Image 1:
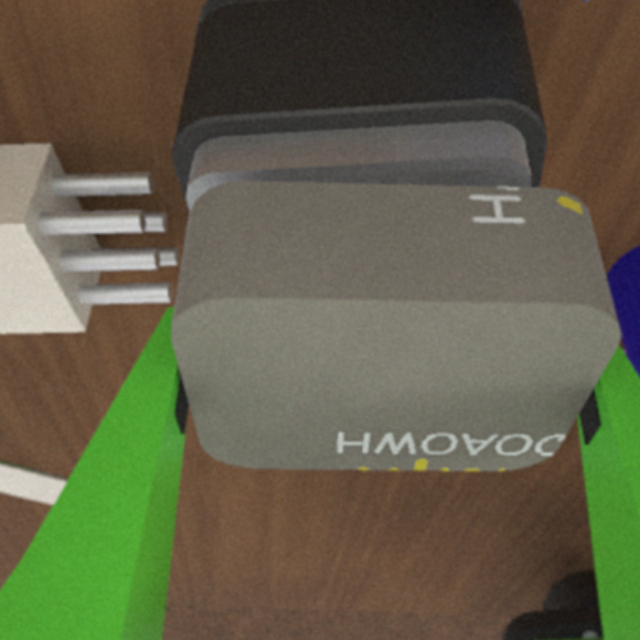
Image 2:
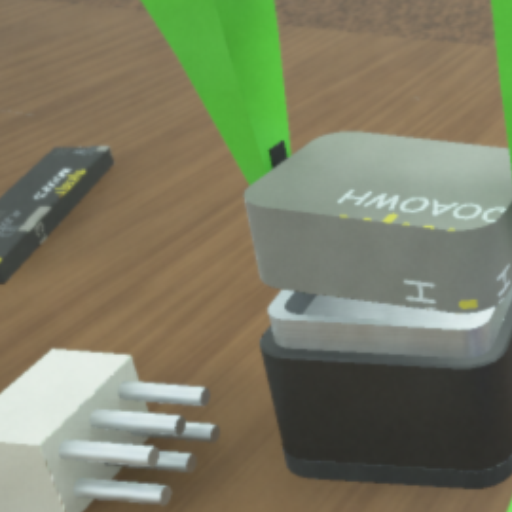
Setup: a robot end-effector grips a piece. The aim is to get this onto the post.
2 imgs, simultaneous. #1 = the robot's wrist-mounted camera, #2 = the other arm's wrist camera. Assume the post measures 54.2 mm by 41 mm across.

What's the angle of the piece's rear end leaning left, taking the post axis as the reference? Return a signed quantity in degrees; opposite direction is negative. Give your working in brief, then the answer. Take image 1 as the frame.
Leading end at (383, 291)
20 mm back along its center line: (387, 392)
If it were straight, that would be at (385, 393)
The difference has a component of 2.3 px right
At about 6.57 px/mm, that's 2.3 / 6.57 = 0.4 mm
Its rear end leans asin(0.4 / 20) = 1° that way, so its leading end points left
Final answer: -1
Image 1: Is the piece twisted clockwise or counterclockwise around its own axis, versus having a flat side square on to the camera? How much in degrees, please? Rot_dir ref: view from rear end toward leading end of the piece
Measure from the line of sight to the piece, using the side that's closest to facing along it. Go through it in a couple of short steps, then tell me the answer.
Across its leading end, its midline runs from (201, 288) to (562, 295)
Square to the camera, that would run from (205, 300) to (566, 282)
So it's rolled about 6° clockwise
Final answer: clockwise, 6°
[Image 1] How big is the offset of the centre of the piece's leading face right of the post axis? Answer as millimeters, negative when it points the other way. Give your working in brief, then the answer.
Leading end at (383, 291), post at (362, 257)
Gap along the axis ≈ 7.9 mm
Pushed straight on, it lands at (382, 256)
Its miss has a component of 20.2 px right
Scale that way ≈ 5.77 px/mm
Offset = 20.2 / 5.77 = 3.5 mm
Final answer: 3.5
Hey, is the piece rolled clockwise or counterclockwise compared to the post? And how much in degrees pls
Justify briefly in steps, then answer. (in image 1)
Across its leading end, its midline runs from (201, 288) to (562, 295)
Matched to the post, that would run from (205, 302) to (566, 281)
So it's rolled about 7° clockwise
Final answer: clockwise, 7°
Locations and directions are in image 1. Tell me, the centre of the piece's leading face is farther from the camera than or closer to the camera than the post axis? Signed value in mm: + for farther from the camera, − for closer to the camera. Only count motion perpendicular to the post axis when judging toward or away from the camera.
-0.2
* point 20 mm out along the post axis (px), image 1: (362, 351)
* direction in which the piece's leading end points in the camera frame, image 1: [-0.01, -0.84, 0.55]
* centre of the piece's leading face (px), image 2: (408, 254)
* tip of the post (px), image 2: (398, 281)
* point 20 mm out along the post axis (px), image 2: (388, 210)
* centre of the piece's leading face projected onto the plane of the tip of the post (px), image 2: (411, 282)
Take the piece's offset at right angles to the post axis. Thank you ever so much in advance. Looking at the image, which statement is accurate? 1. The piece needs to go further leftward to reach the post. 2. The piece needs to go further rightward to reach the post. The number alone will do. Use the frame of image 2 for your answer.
1
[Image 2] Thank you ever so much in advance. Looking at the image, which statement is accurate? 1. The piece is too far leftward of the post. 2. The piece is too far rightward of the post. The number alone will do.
2
